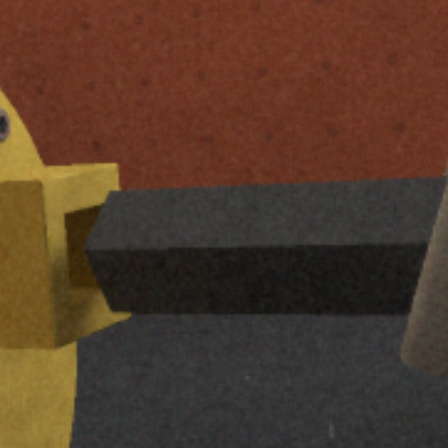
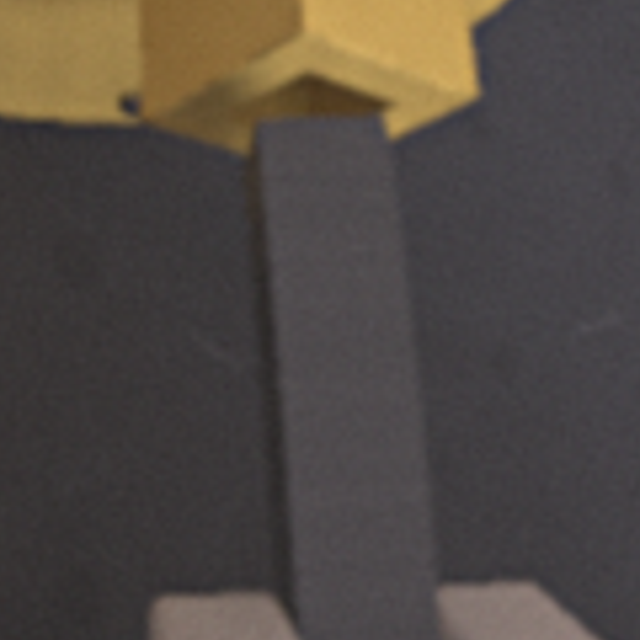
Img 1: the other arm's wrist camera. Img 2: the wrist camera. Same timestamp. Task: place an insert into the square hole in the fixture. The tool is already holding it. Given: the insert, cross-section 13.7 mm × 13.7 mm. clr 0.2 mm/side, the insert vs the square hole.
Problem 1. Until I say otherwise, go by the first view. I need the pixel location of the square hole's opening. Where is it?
(89, 251)
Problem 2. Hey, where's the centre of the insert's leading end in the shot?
(110, 251)
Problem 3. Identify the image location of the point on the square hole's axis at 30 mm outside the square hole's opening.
(268, 249)
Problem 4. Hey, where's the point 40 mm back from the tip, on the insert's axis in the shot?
(364, 247)
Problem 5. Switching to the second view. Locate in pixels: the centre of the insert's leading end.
(311, 142)
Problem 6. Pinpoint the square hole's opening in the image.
(309, 110)
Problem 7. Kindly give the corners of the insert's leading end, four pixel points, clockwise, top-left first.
(257, 119), (386, 115), (361, 164), (241, 168)
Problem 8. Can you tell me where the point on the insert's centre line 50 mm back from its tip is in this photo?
(354, 611)
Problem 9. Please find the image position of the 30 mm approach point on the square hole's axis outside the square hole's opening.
(328, 378)
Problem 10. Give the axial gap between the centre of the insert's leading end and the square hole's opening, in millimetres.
4 mm
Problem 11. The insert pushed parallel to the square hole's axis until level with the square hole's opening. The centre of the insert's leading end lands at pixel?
(309, 110)
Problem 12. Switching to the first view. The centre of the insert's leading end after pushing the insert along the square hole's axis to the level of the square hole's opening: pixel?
(88, 252)
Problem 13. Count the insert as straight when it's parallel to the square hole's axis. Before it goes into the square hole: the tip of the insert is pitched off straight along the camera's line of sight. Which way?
Toward the lens
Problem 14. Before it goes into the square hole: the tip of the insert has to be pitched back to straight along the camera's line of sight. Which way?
Away from the lens
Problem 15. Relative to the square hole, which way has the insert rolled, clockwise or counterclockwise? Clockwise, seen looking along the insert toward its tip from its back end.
counterclockwise
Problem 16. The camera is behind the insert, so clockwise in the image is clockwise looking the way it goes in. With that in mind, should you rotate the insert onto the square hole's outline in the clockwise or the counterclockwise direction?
Rotate it in the clockwise direction.
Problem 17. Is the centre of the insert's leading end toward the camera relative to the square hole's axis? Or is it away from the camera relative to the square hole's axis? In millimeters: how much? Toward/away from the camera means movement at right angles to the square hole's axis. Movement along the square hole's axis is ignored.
0 mm
